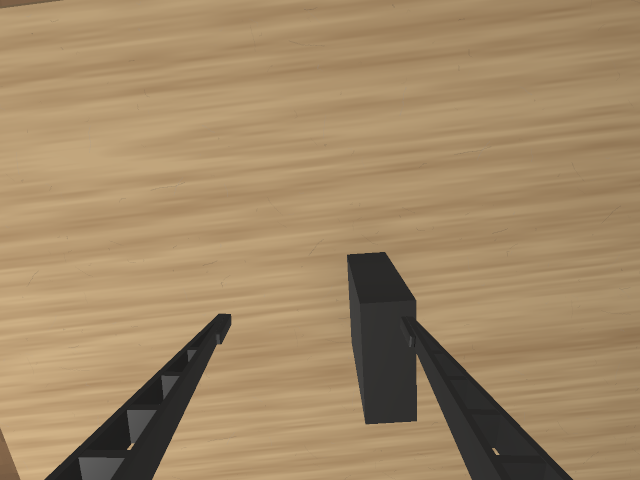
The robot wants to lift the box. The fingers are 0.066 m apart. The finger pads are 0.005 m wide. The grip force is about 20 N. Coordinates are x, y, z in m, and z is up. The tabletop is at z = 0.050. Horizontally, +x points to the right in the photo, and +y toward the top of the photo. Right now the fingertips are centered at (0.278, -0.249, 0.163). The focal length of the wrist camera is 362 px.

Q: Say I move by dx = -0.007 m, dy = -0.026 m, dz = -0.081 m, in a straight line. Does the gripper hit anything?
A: Yes
